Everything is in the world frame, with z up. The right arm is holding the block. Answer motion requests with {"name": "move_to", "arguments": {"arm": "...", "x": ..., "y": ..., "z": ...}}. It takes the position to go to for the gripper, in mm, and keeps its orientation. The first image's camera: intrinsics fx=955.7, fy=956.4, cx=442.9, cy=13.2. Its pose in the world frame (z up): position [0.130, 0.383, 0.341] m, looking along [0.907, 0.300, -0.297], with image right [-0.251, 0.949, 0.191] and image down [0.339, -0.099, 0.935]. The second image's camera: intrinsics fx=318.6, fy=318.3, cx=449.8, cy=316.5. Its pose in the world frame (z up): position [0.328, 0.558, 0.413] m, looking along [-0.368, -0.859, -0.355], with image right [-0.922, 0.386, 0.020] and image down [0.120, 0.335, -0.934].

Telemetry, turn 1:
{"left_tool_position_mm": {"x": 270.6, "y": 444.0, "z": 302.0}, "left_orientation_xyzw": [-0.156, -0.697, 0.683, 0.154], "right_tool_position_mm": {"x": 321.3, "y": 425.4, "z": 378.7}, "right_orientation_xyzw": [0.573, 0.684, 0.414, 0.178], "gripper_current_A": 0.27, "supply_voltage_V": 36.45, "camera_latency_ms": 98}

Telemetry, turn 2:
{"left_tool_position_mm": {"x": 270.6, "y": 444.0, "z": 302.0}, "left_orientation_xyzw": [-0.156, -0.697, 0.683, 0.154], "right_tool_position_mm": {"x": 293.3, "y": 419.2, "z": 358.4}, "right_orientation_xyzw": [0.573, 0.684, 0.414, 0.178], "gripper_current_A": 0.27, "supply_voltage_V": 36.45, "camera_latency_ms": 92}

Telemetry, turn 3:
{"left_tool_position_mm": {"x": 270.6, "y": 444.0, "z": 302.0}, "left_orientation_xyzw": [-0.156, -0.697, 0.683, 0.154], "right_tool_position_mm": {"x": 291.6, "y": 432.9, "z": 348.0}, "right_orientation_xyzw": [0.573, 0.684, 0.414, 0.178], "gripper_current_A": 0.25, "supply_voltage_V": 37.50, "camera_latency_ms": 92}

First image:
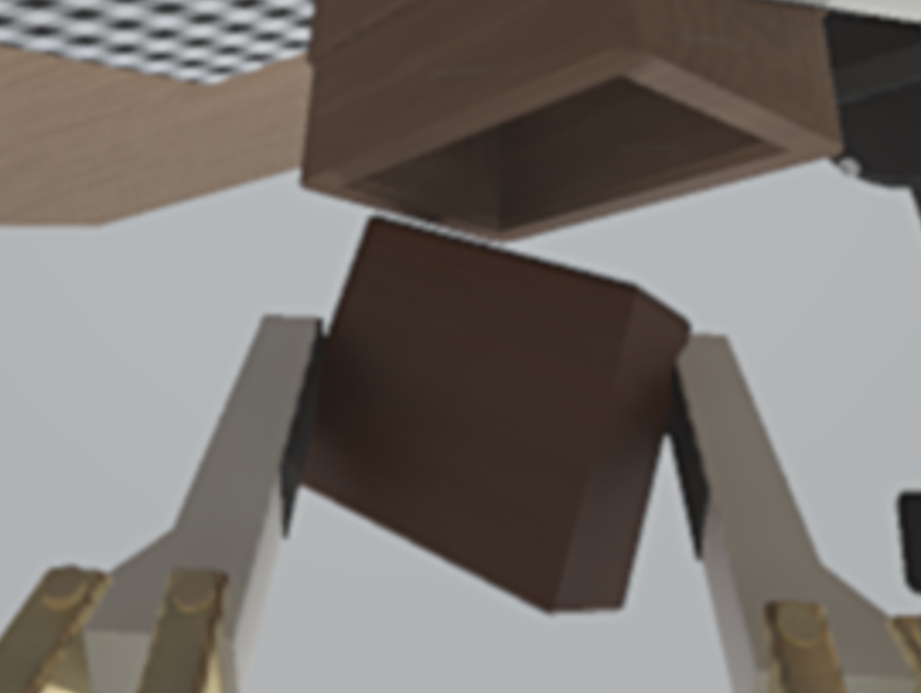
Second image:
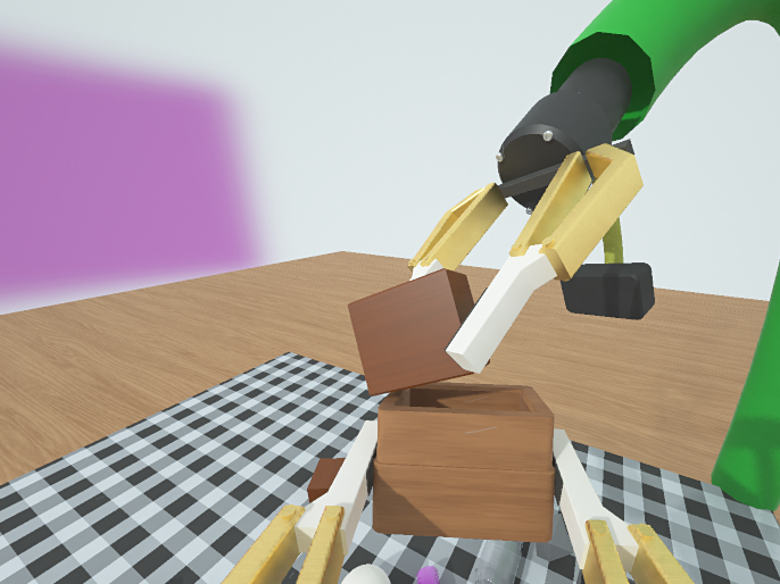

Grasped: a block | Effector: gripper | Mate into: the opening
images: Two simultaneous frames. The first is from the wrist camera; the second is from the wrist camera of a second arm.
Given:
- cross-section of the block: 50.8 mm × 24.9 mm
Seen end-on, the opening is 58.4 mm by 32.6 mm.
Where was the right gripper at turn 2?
{"x": 293.3, "y": 419.2, "z": 358.4}
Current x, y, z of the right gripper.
{"x": 291.6, "y": 432.9, "z": 348.0}
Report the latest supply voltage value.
37.50 V
